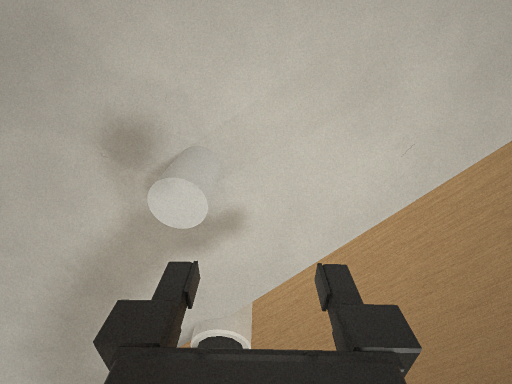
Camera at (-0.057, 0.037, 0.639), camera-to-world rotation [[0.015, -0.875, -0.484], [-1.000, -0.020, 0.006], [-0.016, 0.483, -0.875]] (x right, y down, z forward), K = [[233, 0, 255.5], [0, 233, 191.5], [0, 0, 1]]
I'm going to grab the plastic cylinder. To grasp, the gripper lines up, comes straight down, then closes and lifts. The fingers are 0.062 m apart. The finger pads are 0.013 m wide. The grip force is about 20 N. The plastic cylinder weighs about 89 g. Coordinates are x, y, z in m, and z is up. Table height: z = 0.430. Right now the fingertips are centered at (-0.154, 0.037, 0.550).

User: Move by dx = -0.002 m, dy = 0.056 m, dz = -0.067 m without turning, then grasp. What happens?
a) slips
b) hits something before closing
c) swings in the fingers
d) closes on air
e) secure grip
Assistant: e

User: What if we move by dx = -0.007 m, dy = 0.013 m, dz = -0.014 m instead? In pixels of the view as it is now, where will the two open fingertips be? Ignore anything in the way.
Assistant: (183, 259) and (286, 260)

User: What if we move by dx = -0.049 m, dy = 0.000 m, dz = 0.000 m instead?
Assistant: (207, 323) and (305, 325)
